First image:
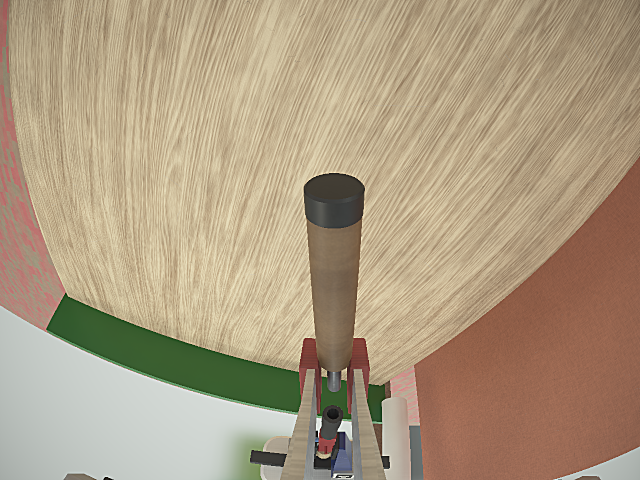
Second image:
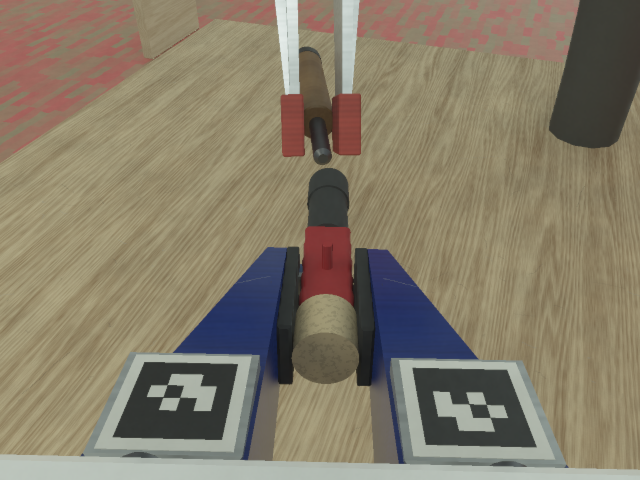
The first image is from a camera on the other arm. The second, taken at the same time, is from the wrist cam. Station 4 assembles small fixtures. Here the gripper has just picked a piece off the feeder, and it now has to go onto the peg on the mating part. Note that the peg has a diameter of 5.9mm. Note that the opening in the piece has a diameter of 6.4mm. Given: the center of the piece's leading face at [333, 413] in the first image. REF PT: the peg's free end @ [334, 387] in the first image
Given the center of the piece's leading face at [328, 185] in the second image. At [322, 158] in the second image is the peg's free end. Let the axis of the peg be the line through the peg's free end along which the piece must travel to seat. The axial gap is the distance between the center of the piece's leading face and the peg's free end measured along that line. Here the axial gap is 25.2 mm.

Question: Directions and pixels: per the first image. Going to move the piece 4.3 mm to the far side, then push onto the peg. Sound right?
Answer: Not yet. Tilt the piece's rear end 5° right and 5° to the far side, pivoting on its leading end. Then make that move, and slide it straight on.
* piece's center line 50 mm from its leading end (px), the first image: [325, 443]
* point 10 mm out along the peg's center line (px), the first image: [334, 395]
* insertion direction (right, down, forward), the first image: [-0.03, -0.78, -0.62]
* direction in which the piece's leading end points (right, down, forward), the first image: [0.07, -0.83, -0.55]
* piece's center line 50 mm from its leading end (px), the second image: [326, 291]
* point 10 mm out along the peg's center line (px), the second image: [325, 173]
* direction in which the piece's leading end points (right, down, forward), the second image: [0.02, -0.50, 0.87]
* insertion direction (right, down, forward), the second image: [-0.07, -0.57, 0.82]
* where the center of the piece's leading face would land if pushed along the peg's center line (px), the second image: [321, 146]
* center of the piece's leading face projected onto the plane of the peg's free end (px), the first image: [333, 395]
